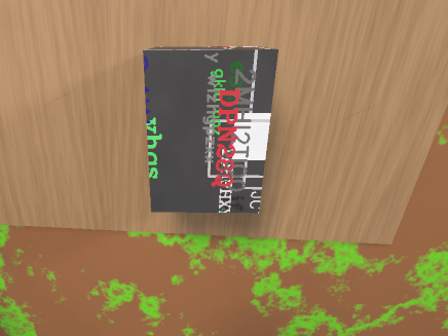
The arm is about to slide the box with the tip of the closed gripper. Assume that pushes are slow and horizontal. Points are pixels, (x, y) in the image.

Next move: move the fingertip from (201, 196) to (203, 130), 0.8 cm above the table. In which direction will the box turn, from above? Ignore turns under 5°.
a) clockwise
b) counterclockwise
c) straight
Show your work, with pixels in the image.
In the image, it goes mostly up.
The center of mass is at (205, 126). Projected to the push's height, it's at (203, 117).
The push's line passes through the center of mass.
Pushing up, through the center of mass, slides it with almost no turn.
Answer: c
